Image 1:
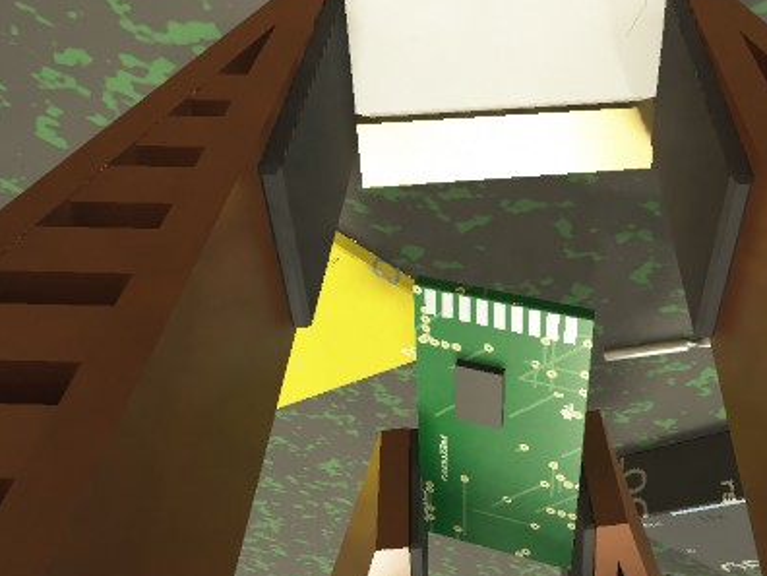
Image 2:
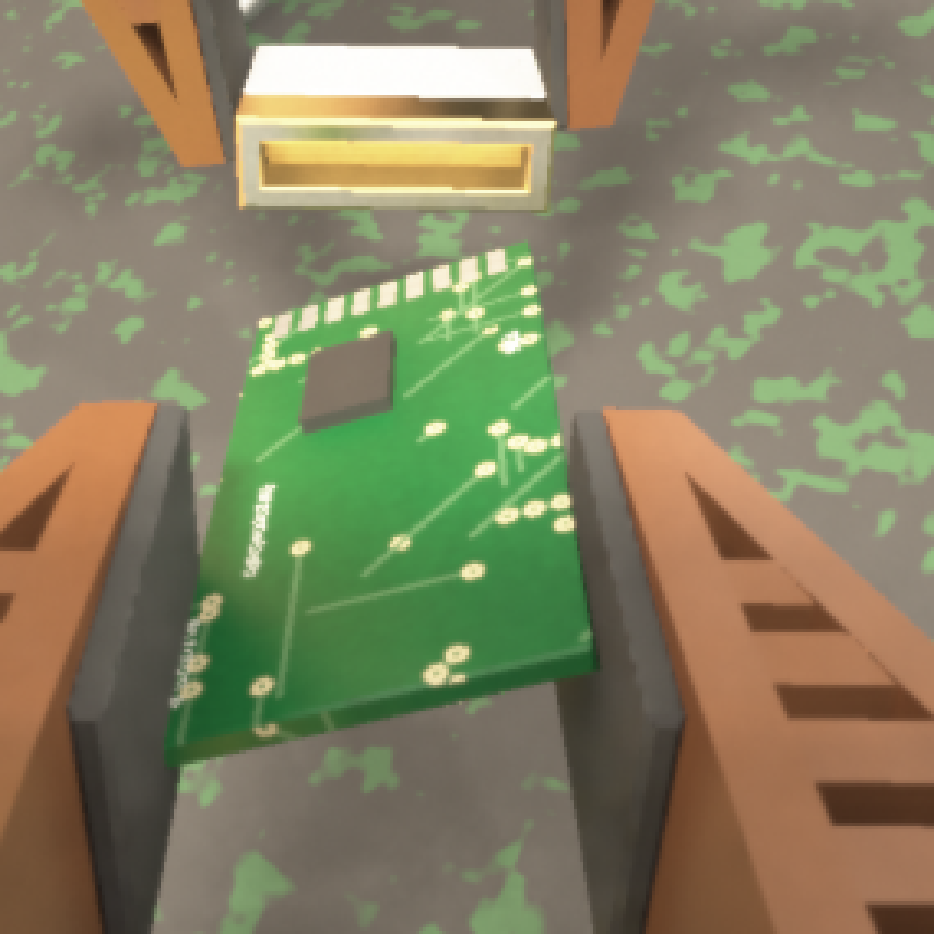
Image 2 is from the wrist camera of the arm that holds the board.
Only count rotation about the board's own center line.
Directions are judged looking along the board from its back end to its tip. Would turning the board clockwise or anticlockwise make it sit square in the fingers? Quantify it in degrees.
19.6° clockwise
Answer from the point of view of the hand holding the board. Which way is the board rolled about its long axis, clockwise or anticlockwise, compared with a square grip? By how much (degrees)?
19.6° anticlockwise
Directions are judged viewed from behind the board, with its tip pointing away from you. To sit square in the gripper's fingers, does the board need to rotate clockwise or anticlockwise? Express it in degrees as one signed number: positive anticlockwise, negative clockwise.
-19.6
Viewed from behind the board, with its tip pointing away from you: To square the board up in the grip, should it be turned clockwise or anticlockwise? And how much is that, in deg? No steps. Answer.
19.6° clockwise
